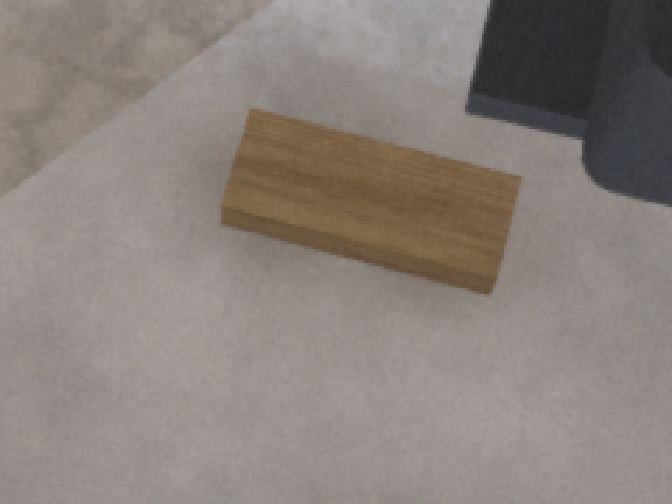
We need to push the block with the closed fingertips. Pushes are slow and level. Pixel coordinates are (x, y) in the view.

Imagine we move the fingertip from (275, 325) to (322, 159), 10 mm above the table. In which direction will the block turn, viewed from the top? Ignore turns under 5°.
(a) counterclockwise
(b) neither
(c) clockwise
c
